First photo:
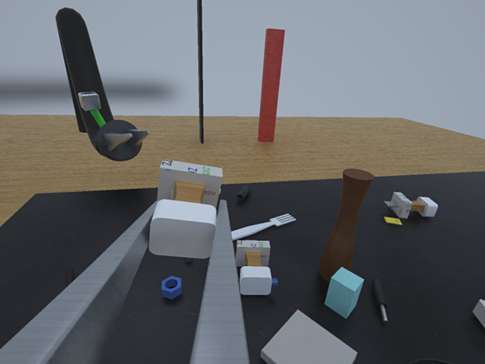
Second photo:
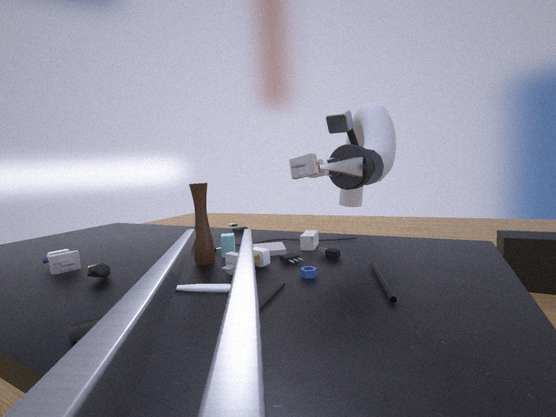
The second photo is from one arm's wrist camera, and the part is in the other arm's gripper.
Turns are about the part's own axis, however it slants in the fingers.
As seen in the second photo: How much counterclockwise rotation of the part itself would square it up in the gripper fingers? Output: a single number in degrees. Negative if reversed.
-13.0
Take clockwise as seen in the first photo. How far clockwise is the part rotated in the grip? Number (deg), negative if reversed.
+13.0
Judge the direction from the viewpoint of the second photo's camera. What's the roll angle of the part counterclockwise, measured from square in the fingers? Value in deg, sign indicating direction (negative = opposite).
+13.0
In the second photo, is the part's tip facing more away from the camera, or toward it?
toward
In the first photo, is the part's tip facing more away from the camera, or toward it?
away
